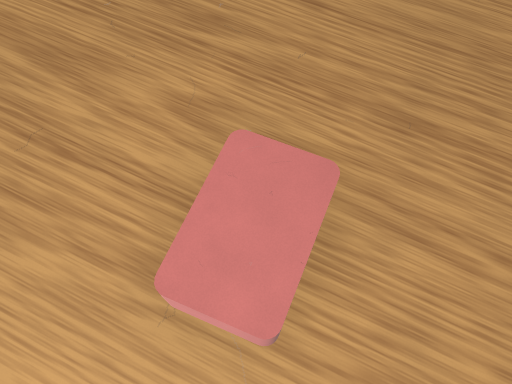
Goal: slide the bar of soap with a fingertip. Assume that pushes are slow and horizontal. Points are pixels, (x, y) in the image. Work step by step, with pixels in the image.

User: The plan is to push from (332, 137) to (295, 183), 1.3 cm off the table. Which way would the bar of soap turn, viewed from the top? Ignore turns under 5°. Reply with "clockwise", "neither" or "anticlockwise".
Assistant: Center of mass: (252, 232)
Looking along the push, its line passes 0.1 cm left of the center of mass.
That leaves almost no lever to turn it.
Answer: neither
